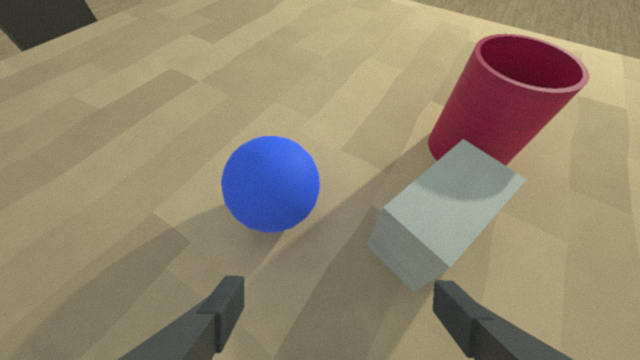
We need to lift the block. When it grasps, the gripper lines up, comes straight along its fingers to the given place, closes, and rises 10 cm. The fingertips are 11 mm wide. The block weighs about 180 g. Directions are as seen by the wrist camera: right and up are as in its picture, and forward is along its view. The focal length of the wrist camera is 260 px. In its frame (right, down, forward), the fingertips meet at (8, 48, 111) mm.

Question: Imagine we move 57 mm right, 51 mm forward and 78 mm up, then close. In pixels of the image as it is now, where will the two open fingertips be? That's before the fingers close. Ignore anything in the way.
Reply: (359, 131) and (487, 134)

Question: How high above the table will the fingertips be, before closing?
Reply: 67 mm

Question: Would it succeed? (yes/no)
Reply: no

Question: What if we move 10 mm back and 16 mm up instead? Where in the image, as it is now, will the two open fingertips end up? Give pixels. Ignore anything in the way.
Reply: (237, 261) and (443, 265)

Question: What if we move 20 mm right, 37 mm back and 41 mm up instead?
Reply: (276, 204) and (558, 210)
